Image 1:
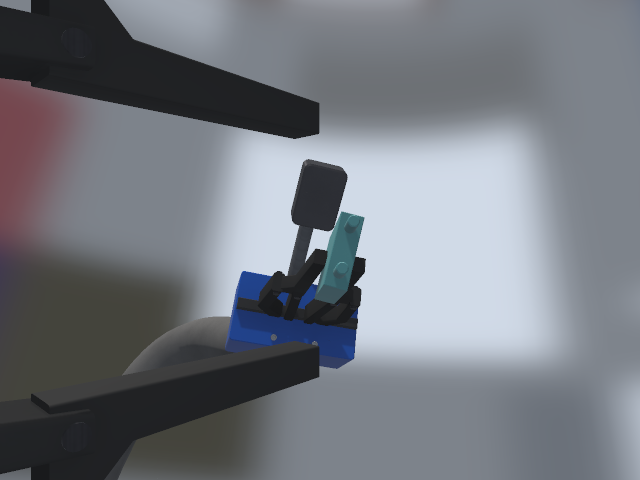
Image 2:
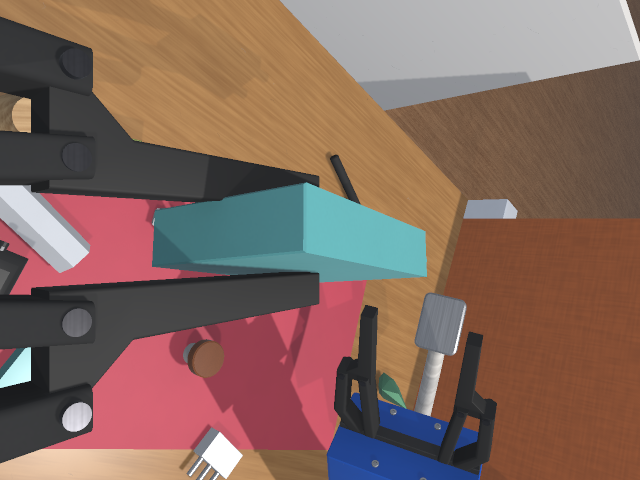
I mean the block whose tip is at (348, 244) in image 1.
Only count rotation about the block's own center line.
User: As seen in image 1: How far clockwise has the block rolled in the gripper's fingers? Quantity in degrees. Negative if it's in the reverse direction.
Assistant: 5
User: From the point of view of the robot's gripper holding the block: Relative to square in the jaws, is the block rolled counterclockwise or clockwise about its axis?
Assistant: Counterclockwise
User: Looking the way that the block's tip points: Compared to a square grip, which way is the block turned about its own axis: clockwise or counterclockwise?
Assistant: Counterclockwise
